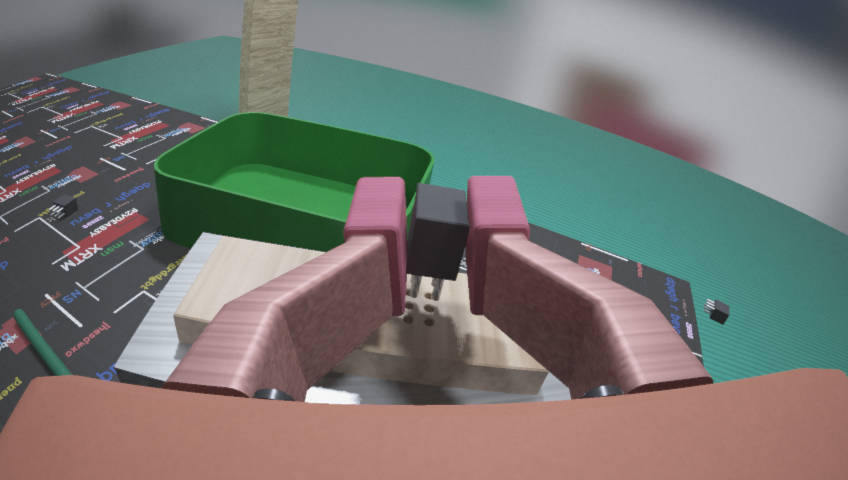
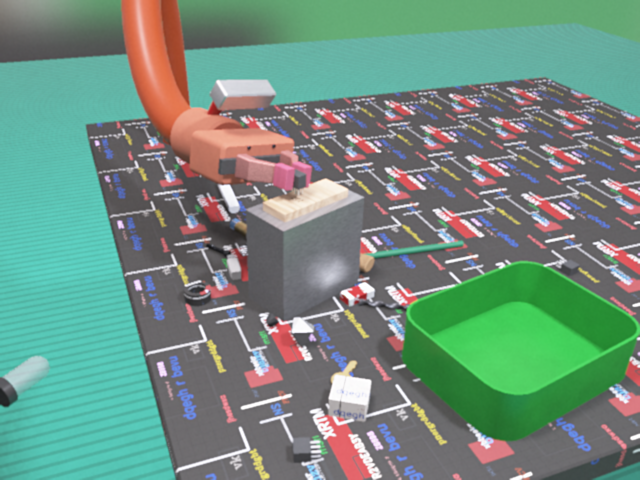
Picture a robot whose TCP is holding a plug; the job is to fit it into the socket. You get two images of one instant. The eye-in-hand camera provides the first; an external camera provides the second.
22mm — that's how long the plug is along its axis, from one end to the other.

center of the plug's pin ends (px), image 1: (424, 283)
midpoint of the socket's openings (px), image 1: (419, 306)
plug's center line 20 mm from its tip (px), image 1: (440, 211)
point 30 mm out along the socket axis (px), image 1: (442, 201)
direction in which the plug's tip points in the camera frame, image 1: [-0.17, 0.83, 0.53]
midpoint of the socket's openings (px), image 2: (297, 199)
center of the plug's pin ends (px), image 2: (297, 192)
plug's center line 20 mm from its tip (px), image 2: (297, 174)
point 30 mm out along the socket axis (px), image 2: (297, 172)
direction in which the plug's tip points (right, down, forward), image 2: [-0.03, 0.86, 0.50]
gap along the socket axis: 7 mm
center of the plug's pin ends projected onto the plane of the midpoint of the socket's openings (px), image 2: (297, 199)
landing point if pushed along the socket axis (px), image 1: (419, 306)

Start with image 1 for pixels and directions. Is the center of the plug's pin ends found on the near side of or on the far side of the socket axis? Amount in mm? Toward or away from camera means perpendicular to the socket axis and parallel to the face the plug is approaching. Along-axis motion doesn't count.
0 mm
